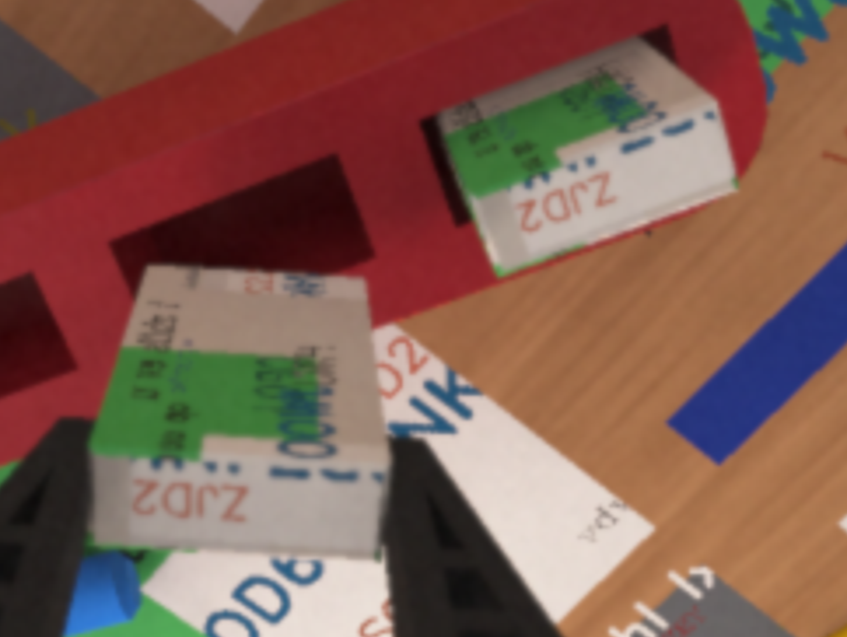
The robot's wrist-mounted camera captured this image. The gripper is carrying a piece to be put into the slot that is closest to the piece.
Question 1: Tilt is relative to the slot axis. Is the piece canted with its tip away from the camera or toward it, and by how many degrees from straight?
Tip away from the camera, 2°
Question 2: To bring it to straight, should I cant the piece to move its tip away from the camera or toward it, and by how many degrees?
Tip toward the camera, 2°
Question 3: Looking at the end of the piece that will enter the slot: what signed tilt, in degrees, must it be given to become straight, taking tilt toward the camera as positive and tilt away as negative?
2°
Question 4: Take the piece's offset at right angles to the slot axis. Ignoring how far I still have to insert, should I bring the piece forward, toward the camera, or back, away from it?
I should bring it forward.
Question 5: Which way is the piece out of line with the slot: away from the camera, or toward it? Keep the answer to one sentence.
It is out of line away from the camera.
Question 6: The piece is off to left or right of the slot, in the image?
Right
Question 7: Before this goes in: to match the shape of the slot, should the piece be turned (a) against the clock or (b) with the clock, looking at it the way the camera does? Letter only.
a
